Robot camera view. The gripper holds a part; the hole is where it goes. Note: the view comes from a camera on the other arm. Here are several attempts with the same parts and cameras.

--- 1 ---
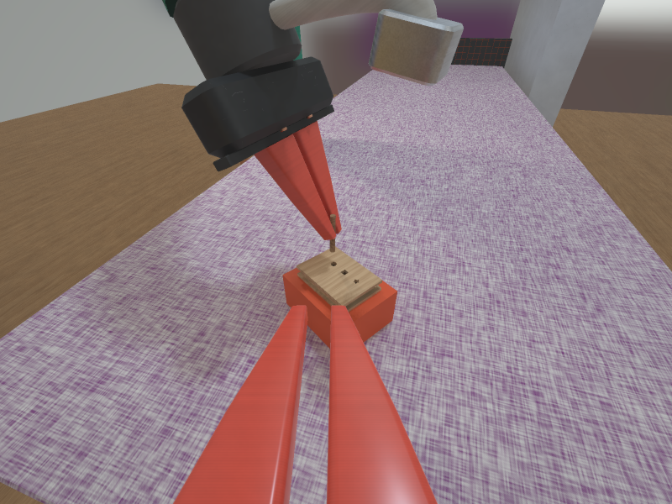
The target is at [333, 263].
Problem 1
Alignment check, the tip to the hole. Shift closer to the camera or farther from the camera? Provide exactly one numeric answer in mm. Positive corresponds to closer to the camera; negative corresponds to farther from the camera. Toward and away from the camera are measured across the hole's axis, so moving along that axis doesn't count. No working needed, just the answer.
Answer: 4

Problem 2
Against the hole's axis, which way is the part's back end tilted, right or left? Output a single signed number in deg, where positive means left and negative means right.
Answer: -1

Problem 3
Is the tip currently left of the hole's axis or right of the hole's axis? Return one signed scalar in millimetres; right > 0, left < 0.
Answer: -1

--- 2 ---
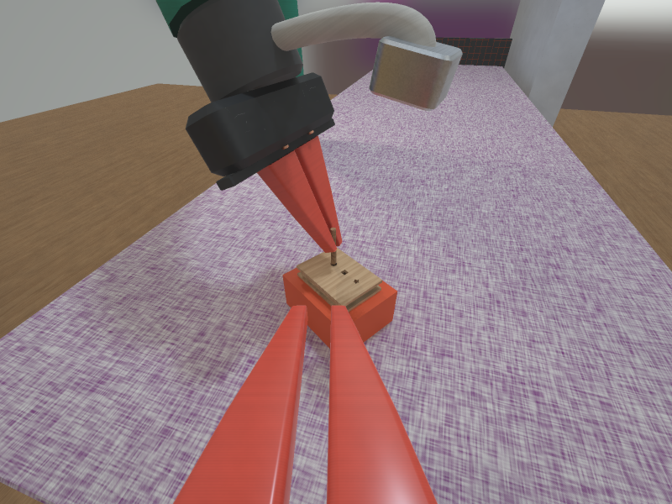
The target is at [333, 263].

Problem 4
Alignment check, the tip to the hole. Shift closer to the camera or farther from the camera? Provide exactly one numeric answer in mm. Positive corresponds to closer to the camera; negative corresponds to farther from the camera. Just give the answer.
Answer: 0

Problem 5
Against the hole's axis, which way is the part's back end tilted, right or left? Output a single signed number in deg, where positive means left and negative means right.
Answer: 0

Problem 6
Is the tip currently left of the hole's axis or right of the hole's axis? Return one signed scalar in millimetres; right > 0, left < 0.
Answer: 0

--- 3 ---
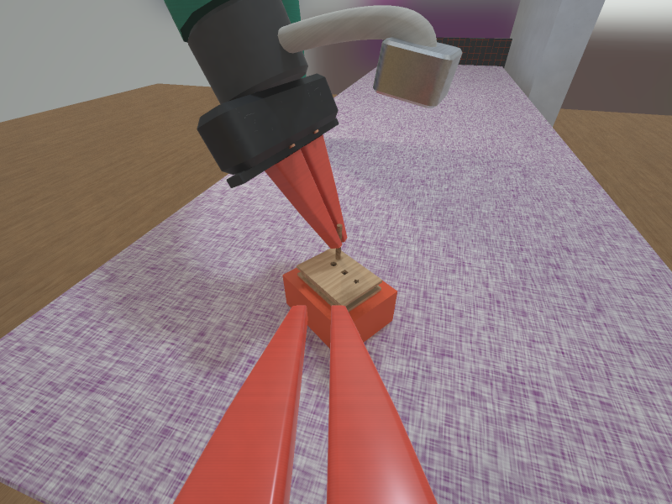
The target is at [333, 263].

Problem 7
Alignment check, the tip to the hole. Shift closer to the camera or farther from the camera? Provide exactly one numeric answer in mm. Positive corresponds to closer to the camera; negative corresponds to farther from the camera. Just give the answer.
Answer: 7

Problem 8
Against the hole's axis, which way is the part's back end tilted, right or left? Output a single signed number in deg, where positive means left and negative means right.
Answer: -2

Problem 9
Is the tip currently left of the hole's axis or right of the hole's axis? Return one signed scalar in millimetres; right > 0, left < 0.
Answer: 4

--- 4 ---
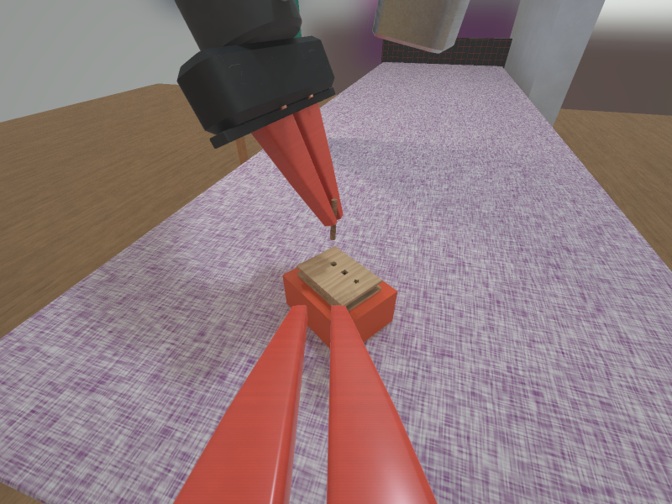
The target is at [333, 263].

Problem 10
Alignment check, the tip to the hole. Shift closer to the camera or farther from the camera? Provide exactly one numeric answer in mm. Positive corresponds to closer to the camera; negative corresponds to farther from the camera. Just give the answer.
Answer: 3

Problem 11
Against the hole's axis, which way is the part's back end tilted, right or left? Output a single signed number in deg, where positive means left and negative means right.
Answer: -3

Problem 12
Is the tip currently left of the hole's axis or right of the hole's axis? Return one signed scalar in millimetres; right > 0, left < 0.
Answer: -1

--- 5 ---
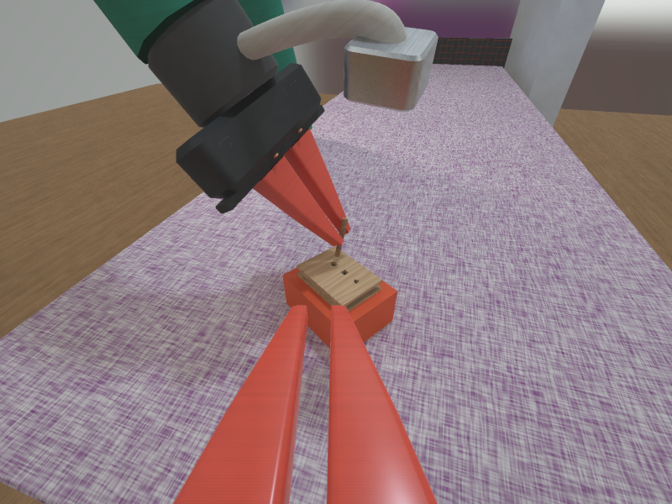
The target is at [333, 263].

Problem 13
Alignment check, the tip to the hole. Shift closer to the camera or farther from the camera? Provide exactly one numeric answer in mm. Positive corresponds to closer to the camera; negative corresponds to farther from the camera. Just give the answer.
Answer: 5

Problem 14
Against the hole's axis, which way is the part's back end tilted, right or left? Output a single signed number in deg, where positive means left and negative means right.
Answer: -11

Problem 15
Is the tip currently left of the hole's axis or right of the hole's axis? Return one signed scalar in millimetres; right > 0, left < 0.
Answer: 3

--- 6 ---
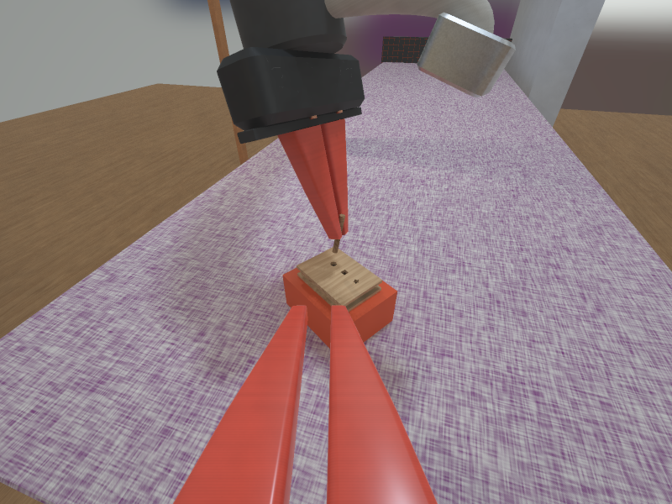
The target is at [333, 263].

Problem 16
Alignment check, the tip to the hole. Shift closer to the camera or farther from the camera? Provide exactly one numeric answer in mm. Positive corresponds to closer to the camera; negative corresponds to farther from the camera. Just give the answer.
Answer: -2

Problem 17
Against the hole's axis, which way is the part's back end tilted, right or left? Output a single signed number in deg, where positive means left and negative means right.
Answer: -10

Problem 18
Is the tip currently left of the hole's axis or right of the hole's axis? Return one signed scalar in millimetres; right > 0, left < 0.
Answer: 1
